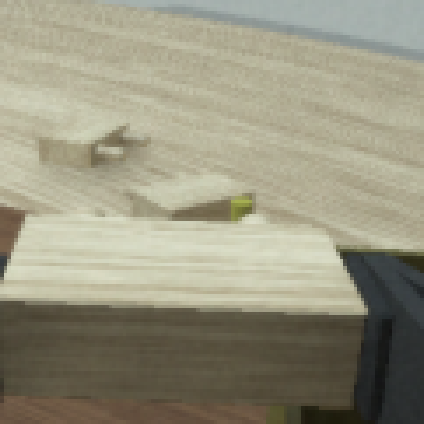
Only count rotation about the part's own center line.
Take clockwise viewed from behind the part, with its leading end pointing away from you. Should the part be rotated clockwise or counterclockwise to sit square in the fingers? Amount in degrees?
2.5 deg counterclockwise
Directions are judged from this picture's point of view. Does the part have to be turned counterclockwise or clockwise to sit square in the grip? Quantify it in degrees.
2.5 deg counterclockwise
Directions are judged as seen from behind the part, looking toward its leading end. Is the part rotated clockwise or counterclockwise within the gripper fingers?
clockwise
